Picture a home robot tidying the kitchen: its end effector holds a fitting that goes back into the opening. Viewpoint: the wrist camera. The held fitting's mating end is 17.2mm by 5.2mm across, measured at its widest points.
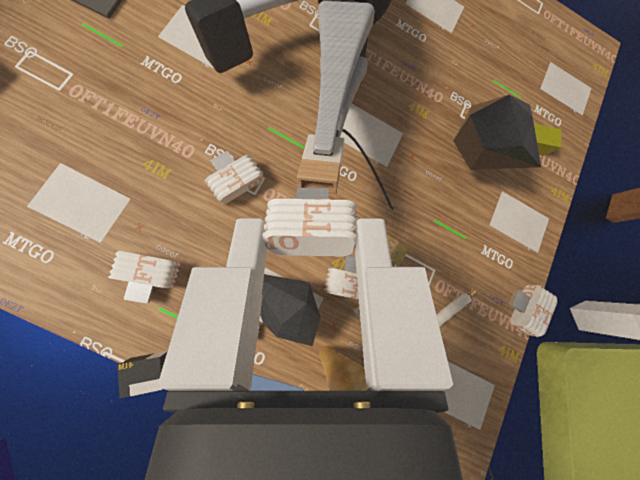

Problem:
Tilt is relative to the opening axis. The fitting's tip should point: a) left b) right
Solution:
b
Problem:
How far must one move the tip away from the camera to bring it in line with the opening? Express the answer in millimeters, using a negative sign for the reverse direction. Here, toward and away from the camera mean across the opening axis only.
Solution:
8
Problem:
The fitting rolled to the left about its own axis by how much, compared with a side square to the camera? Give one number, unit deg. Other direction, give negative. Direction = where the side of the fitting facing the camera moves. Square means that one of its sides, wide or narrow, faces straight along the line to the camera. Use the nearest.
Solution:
3
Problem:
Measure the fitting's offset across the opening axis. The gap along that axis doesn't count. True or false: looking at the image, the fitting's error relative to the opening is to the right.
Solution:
False
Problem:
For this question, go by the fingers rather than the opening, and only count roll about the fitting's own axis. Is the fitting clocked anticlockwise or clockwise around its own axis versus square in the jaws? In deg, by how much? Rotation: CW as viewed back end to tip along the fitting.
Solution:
0°
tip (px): (313, 191)
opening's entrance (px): (317, 186)
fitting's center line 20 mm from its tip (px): (311, 220)
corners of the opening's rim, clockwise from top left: (300, 179), (333, 183), (333, 192), (301, 188)
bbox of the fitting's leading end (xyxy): [298, 187, 327, 194]
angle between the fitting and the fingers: 3°
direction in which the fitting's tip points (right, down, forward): [0.03, -0.84, 0.54]
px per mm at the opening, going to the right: 1.7
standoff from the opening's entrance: 12 mm
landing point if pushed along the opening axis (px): (316, 176)
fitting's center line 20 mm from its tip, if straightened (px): (306, 219)
